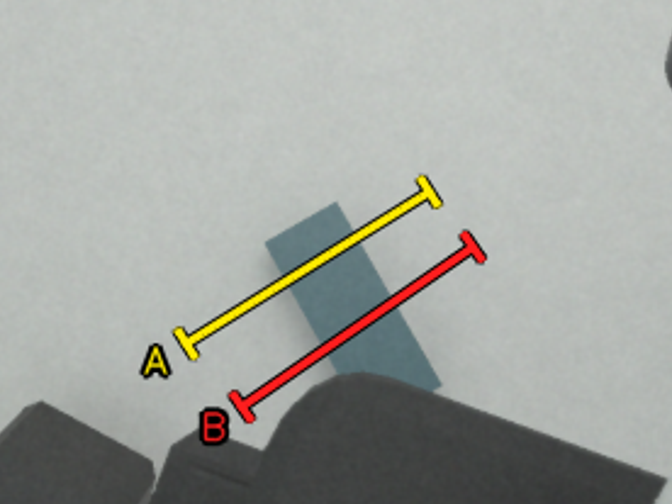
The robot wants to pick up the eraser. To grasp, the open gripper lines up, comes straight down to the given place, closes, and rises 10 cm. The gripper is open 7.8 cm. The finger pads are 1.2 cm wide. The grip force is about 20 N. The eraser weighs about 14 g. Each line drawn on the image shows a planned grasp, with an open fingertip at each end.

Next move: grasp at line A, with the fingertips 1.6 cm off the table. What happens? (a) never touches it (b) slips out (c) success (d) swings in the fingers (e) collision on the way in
a
